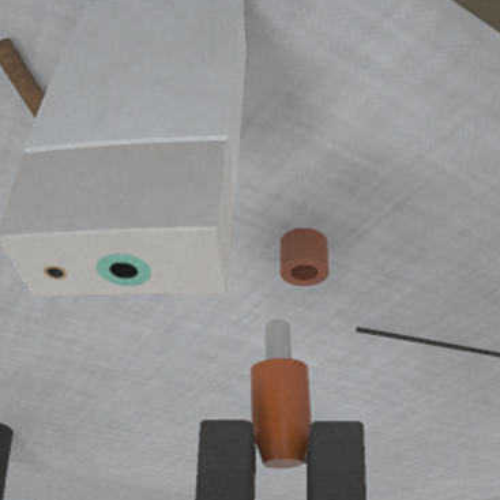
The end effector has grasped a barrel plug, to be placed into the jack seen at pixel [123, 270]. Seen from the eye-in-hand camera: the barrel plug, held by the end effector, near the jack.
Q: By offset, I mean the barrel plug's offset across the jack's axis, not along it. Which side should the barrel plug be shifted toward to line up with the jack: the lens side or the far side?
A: the lens side
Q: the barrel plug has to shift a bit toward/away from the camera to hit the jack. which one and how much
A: toward, 7.1 mm
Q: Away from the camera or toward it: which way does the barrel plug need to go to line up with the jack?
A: toward
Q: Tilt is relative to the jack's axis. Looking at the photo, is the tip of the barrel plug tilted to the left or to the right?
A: To the left.
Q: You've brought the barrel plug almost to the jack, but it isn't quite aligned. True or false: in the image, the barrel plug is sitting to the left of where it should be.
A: False
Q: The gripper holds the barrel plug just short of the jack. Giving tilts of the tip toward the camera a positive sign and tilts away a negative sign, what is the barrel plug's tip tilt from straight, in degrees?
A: +2°
